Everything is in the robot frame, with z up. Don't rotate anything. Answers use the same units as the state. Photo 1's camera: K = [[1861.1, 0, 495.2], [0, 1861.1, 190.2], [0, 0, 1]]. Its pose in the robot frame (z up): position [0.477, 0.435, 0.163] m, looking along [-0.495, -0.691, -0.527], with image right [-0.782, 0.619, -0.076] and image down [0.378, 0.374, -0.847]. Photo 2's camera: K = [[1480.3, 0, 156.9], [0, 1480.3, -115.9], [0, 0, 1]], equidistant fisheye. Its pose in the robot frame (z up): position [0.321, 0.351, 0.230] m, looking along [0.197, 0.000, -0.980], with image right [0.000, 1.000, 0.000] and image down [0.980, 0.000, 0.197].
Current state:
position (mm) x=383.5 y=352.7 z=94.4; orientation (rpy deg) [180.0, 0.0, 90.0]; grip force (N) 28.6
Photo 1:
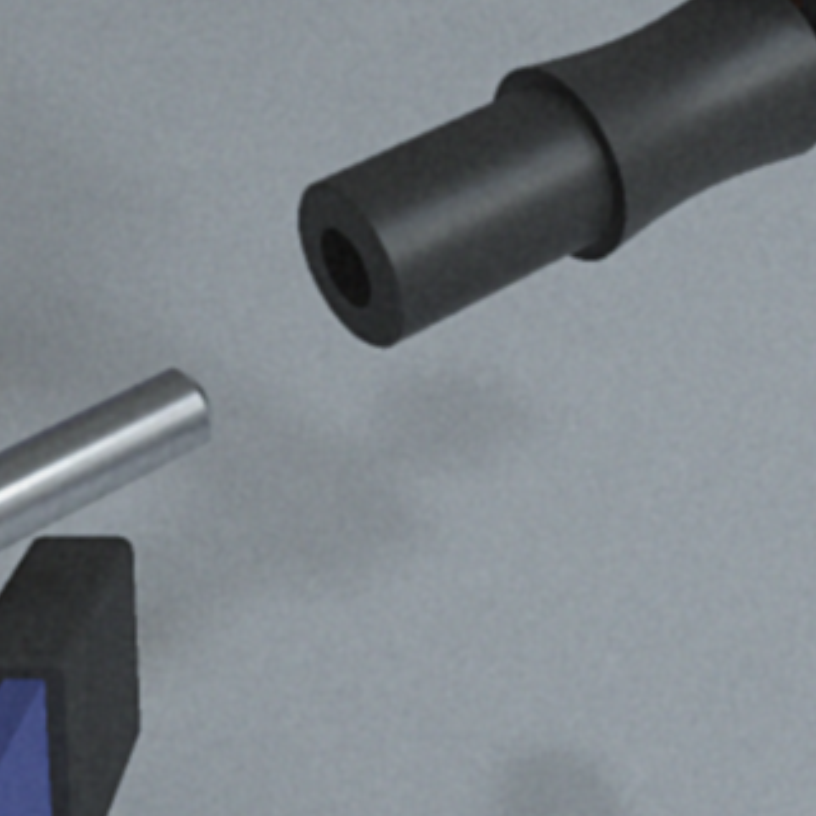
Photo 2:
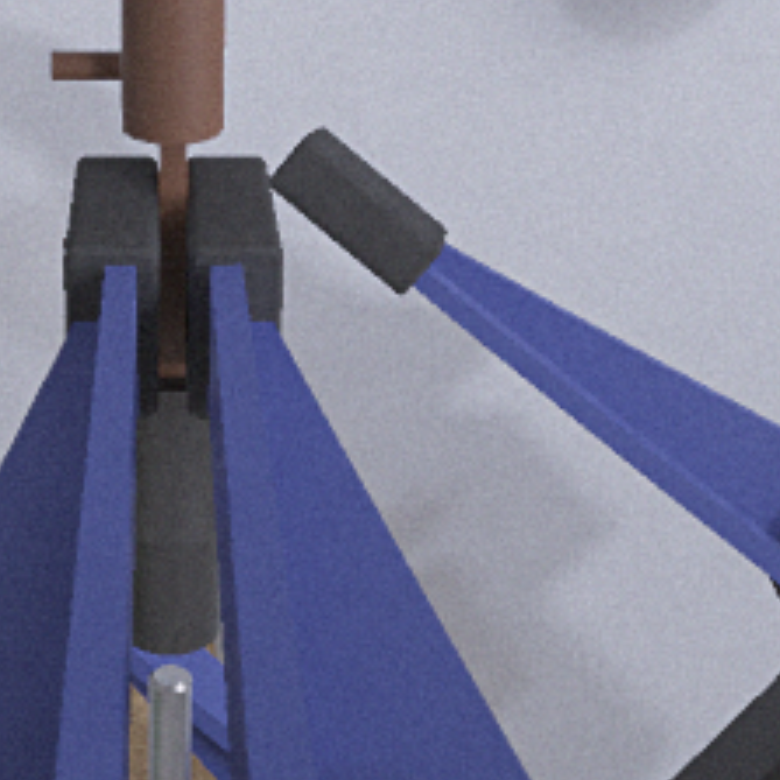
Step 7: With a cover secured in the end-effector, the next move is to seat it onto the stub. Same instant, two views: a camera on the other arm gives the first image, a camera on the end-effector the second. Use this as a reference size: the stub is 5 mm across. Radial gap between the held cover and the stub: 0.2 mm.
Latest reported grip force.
28.6 N
